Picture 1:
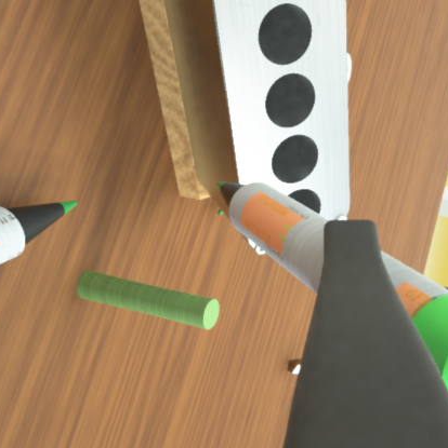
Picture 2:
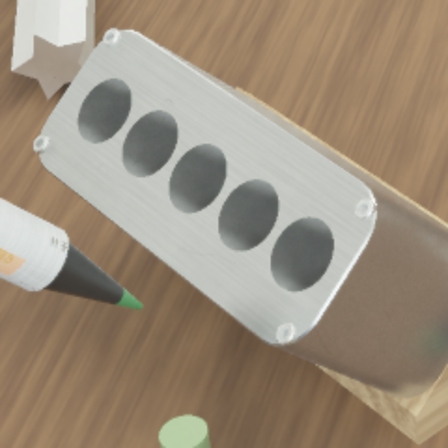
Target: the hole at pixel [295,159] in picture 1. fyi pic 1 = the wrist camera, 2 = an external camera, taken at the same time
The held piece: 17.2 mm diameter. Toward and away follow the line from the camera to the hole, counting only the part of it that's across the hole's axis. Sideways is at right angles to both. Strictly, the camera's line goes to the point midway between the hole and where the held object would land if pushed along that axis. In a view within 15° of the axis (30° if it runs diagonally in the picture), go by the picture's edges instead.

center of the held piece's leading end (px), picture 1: (219, 184)
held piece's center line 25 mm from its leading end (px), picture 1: (245, 202)
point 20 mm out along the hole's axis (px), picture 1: (319, 180)
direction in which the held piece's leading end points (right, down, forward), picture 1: [-0.48, -0.35, 0.81]
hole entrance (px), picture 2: (248, 215)
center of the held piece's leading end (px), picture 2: (140, 306)
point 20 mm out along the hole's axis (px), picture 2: (201, 191)
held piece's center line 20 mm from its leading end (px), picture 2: (82, 278)
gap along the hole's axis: 10.7 mm
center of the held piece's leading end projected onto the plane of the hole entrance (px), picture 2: (166, 317)
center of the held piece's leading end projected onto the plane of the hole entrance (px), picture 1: (208, 171)
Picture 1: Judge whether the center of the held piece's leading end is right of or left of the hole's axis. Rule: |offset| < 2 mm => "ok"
left
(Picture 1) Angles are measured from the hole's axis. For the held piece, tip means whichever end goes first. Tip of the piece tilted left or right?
Left
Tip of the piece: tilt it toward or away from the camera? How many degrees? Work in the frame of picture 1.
Toward, 9°
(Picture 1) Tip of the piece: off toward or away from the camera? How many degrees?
Away, 9°
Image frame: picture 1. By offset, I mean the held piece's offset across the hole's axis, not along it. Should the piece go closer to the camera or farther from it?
Farther
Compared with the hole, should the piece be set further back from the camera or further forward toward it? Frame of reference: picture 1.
Further back
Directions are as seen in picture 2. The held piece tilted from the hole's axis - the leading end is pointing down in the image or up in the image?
down
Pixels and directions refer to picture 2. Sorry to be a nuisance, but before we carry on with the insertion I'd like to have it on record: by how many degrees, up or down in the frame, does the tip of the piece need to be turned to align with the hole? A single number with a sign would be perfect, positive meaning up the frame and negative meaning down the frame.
+3°
